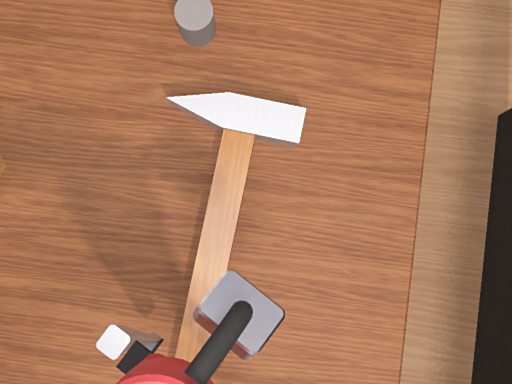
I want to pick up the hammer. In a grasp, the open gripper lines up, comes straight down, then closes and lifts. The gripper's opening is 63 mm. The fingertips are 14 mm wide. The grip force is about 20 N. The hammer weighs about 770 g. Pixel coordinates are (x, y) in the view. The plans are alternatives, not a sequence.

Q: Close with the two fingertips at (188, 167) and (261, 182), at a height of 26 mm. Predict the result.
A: The fingers miss it, and close on air.

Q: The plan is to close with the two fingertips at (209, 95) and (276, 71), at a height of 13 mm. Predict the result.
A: A finger hits the hammer on the way in.
